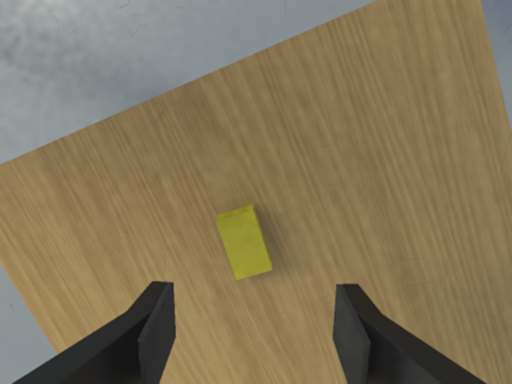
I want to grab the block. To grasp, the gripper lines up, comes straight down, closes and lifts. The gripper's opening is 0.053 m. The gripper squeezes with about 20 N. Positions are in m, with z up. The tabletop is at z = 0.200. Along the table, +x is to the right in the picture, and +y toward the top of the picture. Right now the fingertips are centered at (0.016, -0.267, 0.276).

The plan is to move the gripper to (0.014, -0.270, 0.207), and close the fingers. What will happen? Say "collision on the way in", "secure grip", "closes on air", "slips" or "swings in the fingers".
secure grip

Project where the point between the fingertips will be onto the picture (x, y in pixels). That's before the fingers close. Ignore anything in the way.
(251, 241)

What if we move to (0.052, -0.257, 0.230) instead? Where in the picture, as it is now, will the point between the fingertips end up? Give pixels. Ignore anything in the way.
(335, 234)

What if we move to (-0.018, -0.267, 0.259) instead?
(166, 285)

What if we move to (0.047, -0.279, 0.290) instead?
(358, 372)
